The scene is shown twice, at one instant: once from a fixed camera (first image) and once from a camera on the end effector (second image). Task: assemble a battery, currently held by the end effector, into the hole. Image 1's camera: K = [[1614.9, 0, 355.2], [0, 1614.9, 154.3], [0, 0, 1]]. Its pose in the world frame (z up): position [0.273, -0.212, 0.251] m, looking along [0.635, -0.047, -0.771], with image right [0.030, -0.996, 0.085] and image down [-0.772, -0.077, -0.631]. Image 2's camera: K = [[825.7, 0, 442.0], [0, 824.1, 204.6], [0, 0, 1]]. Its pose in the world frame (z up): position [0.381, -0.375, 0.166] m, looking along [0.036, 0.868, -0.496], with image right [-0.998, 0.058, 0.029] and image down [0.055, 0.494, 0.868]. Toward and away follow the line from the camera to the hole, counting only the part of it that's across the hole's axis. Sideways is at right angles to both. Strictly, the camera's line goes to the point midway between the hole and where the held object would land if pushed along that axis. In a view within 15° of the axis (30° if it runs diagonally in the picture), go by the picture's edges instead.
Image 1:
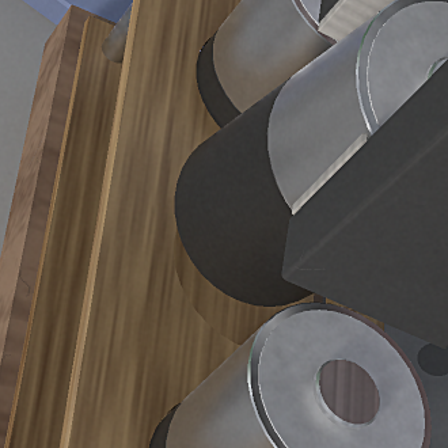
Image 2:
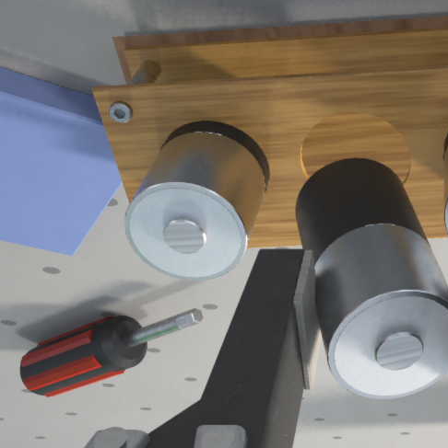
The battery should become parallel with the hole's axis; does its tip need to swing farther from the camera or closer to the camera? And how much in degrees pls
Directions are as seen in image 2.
Closer, 4 degrees

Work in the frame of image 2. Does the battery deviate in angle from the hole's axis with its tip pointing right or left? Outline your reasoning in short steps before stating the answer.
Tip at [351, 206]
50 mm back along its center line: [398, 347]
If it were straight, that would be at [326, 358]
The difference has a component of 69.2 px right
At about 5.5 px/mm, that's 69.2 / 5.5 = 12.6 mm
Its rear end leans asin(12.6 / 50) = 15° that way, so its tip points left
So: Left

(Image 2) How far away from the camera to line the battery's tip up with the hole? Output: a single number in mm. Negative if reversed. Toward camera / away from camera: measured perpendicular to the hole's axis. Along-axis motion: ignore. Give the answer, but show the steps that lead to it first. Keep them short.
Image 2: tip at [351, 206], hole at [355, 161]
Image 1: tip at [258, 216], hole at [255, 271]
Let g be the gap along the axis, d the offset away from image 2's camera, and s the offset to the right in image 2
s ≈ 0.8 mm
In image 2 it looks 10.5 mm out along the axis: 0.52 g + 0.86 d = 10.5
In image 1 it looks 5.7 mm out along the axis: 0.68 g - 0.21 d - 0.7 s = 5.7
Solving: g = 10.9 mm, d = 5.6 mm
So: -5.6
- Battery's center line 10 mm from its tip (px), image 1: [292, 196]
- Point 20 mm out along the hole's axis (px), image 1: [325, 201]
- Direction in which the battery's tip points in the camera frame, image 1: [-0.50, 0.31, 0.81]
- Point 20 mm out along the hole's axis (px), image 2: [347, 207]
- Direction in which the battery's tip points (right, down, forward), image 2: [-0.26, -0.52, 0.82]
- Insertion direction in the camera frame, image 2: [0.00, -0.55, 0.83]
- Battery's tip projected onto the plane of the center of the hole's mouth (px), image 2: [355, 181]
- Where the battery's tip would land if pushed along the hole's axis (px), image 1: [221, 255]

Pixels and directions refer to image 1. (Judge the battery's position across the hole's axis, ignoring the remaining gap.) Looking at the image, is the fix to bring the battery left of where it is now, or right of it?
The fix is to bring it right.

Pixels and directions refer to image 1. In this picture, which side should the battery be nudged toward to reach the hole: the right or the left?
It should be nudged toward the right.
